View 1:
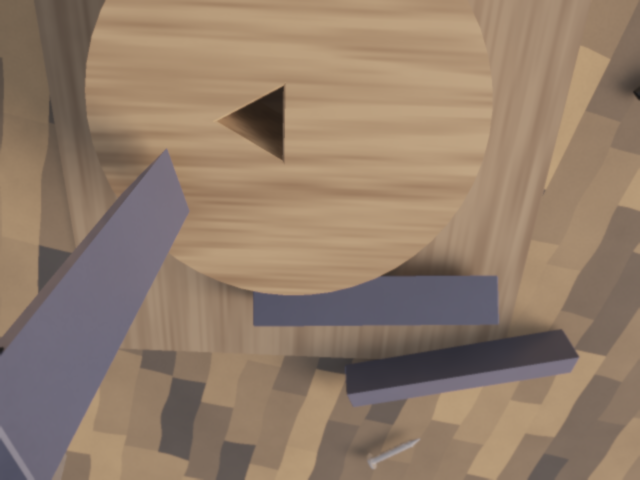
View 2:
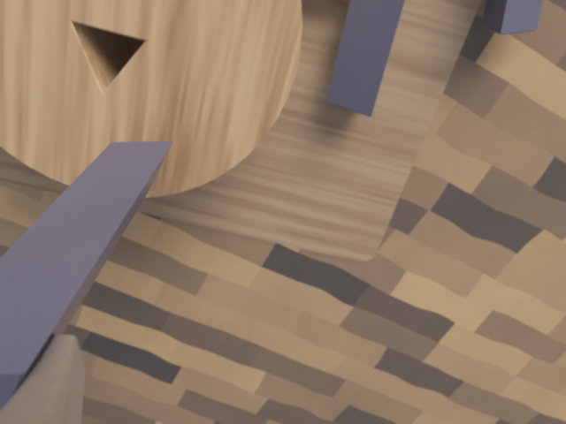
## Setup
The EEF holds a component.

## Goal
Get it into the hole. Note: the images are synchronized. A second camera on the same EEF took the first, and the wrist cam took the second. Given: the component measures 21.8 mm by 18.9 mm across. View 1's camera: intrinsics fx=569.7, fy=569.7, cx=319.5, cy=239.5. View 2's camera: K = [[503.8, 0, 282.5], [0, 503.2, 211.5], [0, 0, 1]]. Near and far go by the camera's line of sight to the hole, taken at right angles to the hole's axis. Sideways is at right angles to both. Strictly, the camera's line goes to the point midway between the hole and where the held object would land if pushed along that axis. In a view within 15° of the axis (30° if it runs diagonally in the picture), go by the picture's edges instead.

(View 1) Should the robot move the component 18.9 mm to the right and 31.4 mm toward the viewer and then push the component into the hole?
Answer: Not yet. Twist the component 15° clockwise, as seen from its rear end. Then make that move, and slide it straight in.
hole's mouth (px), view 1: (260, 123)
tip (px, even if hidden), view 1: (160, 183)
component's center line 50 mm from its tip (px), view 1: (107, 258)
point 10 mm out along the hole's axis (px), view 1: (257, 133)
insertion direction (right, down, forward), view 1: [0.00, -0.46, 0.89]
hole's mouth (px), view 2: (106, 52)
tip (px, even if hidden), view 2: (145, 157)
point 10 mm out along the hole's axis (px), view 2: (96, 58)
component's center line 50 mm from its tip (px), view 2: (96, 225)
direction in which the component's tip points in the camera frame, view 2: [0.02, -0.46, 0.89]
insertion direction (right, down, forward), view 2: [0.00, -0.46, 0.89]
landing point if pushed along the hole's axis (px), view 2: (150, 150)
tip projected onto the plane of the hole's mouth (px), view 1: (165, 175)
